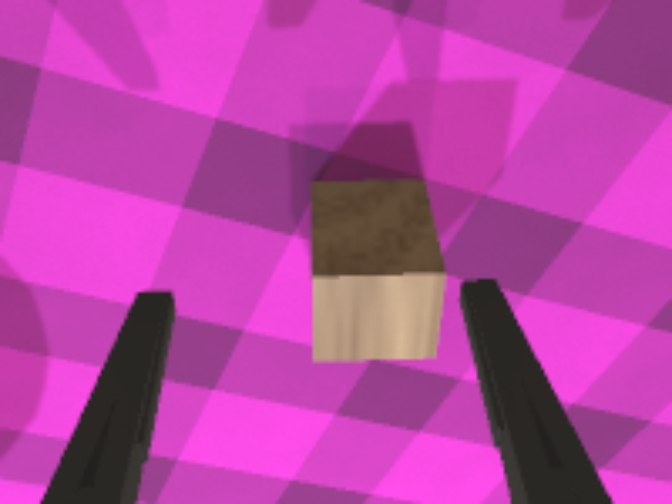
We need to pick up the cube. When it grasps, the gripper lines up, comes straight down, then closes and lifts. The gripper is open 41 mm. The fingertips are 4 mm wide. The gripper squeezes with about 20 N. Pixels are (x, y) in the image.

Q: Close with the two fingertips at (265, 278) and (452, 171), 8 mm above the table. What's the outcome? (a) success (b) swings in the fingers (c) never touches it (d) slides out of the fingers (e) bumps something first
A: d
